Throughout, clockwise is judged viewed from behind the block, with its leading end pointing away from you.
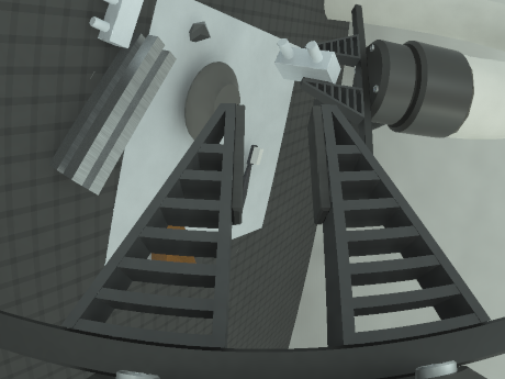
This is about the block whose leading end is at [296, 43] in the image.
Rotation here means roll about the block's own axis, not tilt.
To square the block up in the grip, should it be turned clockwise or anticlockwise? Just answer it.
clockwise
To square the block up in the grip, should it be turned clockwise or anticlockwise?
clockwise
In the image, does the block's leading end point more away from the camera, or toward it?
toward
